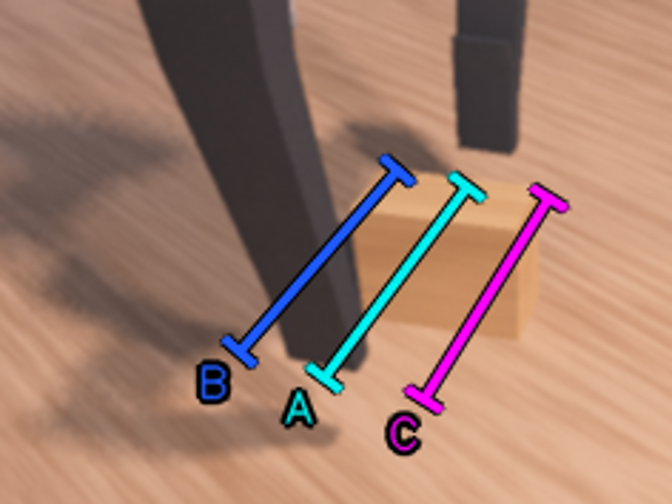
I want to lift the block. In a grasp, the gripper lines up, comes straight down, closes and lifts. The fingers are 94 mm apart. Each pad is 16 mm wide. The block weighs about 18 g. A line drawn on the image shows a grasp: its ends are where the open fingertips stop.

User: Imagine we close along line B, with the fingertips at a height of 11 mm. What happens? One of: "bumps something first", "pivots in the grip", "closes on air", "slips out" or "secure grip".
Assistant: closes on air
